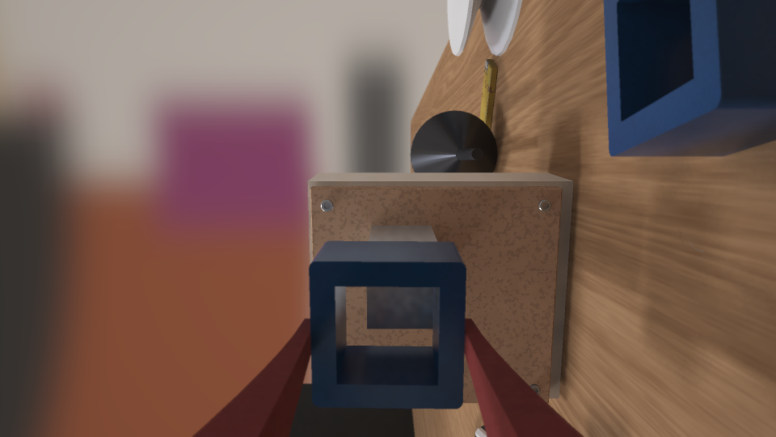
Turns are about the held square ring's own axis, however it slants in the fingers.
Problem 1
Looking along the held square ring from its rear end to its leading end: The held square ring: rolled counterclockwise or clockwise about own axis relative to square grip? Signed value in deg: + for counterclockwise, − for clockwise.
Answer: 0.0

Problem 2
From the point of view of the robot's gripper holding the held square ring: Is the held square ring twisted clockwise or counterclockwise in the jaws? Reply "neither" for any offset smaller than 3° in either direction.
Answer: neither
